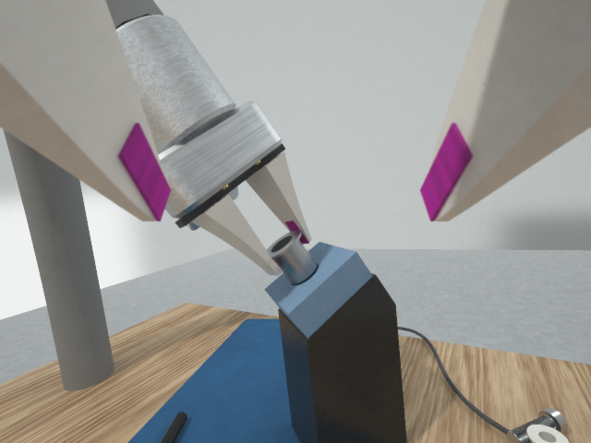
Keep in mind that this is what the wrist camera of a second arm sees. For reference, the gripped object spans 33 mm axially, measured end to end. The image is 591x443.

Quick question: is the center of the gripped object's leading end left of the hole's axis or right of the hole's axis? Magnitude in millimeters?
left, 0.2 mm
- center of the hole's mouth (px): x=304, y=273
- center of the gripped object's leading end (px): x=303, y=272
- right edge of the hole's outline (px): x=317, y=263
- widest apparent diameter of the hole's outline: 34 px
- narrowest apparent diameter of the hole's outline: 14 px
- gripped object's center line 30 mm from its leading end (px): x=283, y=246
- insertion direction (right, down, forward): [0.56, 0.79, 0.25]
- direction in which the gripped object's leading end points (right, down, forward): [0.57, 0.78, 0.25]
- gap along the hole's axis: 1.7 mm
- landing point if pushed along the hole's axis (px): x=304, y=273
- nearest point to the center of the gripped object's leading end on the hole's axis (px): x=303, y=272
